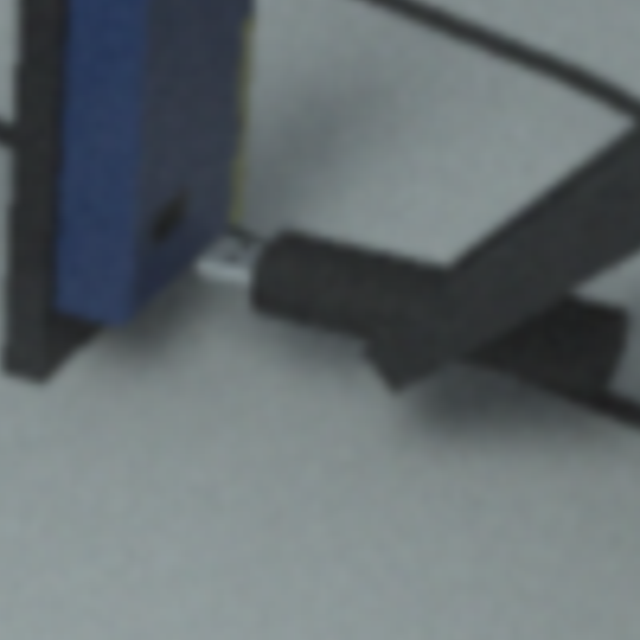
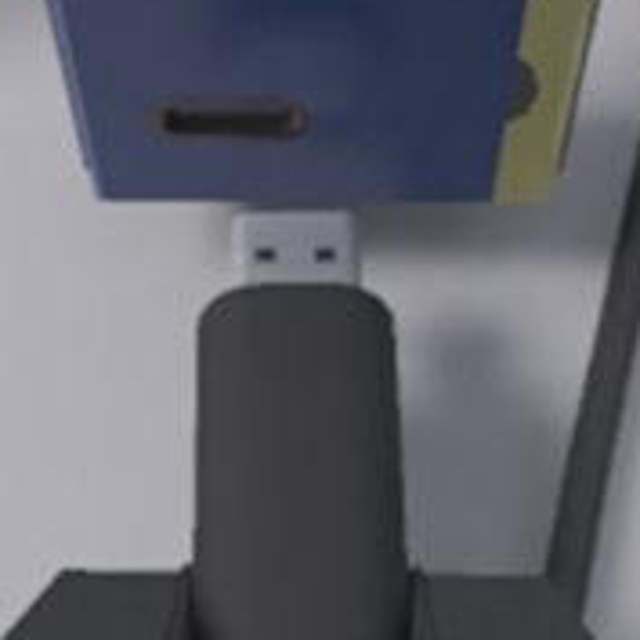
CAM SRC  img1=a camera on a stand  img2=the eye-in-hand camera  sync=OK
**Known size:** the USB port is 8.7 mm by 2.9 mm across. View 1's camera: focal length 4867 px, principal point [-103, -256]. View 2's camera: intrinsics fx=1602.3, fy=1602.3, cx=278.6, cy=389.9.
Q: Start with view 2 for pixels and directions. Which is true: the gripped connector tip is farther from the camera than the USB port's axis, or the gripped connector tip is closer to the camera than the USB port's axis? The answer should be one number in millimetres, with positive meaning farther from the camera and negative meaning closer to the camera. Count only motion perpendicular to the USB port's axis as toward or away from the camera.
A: 5.6

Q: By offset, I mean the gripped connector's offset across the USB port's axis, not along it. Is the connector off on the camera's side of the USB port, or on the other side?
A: the other side

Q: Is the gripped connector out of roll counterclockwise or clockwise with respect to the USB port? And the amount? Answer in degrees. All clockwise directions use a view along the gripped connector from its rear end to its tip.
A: clockwise, 1 degree
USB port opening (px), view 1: [169, 216]
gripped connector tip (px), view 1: [211, 256]
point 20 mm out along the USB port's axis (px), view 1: [334, 262]
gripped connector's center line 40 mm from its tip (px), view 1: [548, 336]
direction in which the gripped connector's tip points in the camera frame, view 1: [-0.89, -0.17, 0.43]
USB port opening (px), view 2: [228, 120]
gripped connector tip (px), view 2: [294, 221]
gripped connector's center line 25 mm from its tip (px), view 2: [300, 591]
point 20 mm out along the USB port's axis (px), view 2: [216, 414]
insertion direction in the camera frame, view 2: [0.02, -0.89, 0.45]
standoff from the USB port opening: 3.6 mm
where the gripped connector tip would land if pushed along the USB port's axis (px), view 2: [295, 174]
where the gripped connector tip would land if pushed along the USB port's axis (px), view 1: [182, 248]
